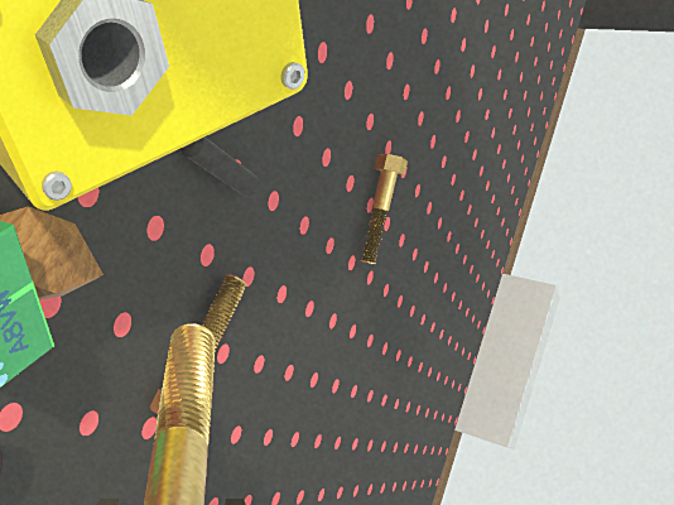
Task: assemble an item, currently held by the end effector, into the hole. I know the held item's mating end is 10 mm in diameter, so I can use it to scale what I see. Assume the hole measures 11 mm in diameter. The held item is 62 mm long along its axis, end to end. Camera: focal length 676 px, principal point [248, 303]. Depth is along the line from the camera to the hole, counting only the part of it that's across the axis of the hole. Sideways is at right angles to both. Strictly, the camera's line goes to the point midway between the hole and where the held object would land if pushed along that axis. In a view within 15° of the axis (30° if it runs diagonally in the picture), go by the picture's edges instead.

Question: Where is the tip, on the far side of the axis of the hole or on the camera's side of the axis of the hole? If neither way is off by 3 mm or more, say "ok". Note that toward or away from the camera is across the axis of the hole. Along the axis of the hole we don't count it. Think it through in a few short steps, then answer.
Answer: Tip at [193, 341], hole at [112, 56]
Gap along the axis ≈ 12.4 mm
Pushed straight in, it lands at [167, 312]
Its miss has a component of 207.2 px away from the camera
Scale that way ≈ 4.16 px/mm
Offset = 207.2 / 4.16 = 49.8 mm
Answer: far side

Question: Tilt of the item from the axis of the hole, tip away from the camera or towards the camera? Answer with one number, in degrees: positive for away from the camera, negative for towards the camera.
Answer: +23

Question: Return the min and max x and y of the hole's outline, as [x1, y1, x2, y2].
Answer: [83, 23, 141, 87]

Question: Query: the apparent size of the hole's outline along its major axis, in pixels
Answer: 65 px

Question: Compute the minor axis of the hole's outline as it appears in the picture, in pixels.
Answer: 58 px

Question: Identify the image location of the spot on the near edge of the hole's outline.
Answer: [91, 33]

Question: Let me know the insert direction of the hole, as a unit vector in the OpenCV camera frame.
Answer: [-0.54, -0.49, 0.69]

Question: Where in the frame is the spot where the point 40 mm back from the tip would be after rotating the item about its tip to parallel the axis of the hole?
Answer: [301, 460]
